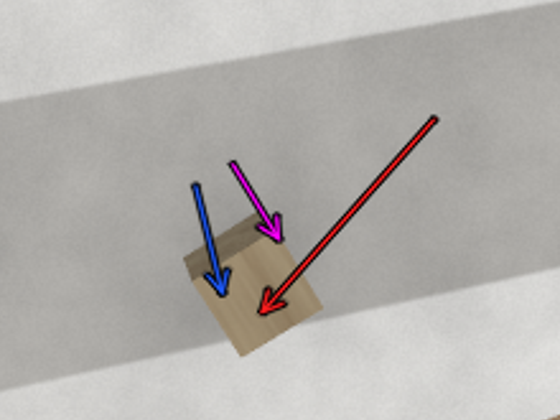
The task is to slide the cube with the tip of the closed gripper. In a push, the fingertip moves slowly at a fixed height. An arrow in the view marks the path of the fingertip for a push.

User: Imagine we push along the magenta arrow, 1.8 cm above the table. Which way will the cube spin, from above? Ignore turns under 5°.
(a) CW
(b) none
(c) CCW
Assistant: a
